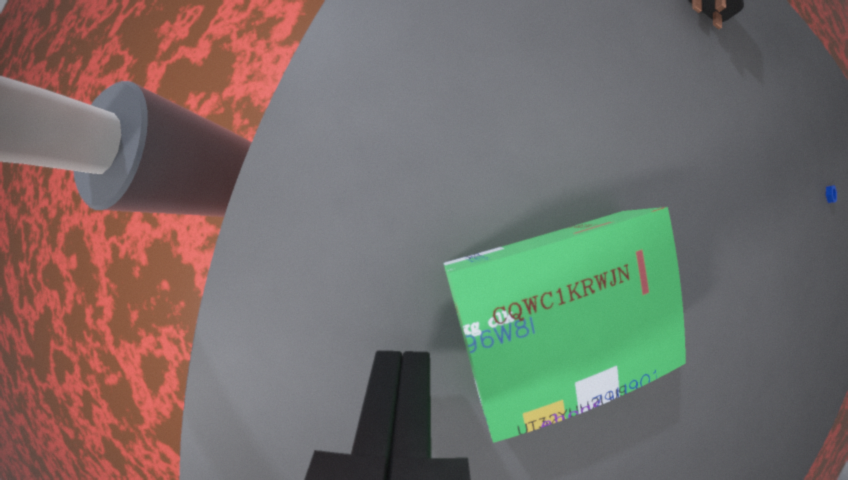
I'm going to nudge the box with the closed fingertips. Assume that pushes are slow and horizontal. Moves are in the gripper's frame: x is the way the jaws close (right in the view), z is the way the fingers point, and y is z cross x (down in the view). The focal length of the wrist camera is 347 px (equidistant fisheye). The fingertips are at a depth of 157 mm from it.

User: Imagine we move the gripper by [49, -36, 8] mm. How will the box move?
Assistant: It slides, and turns clockwise by about 20° (seen from above).

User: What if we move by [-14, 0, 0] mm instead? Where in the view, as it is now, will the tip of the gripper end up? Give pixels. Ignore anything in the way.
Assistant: [373, 367]
